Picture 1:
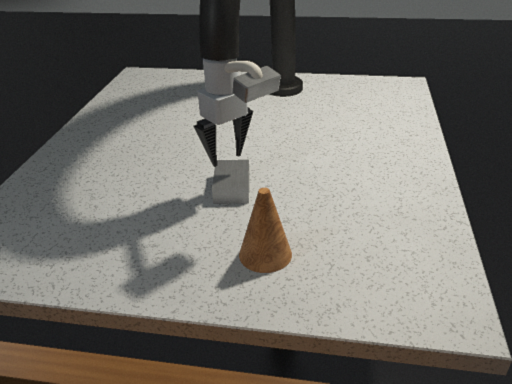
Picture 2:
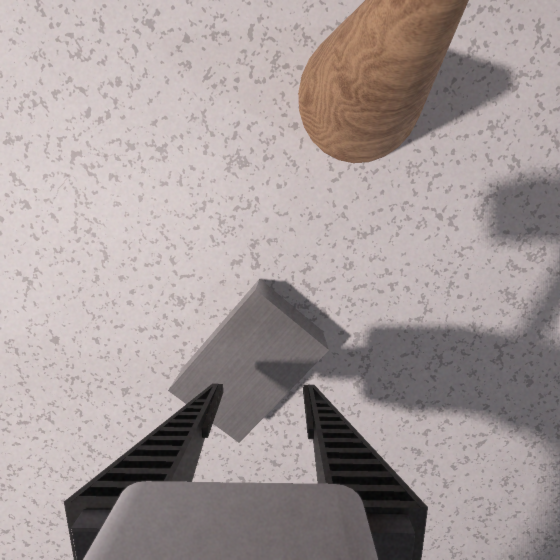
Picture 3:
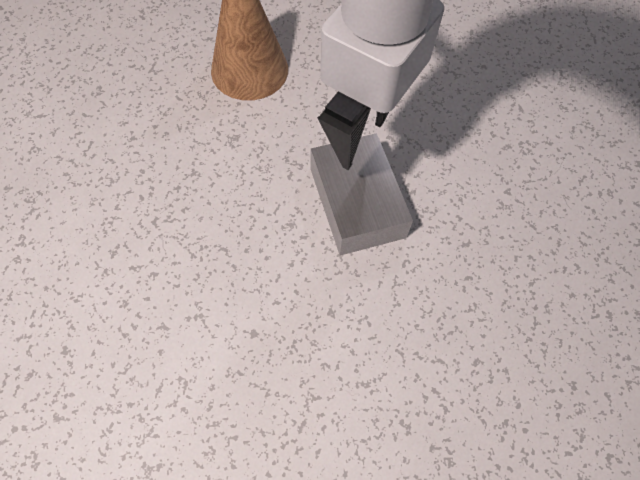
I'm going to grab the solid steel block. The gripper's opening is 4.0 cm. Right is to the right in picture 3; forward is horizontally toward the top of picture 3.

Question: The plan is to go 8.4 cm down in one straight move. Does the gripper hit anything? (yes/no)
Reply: yes
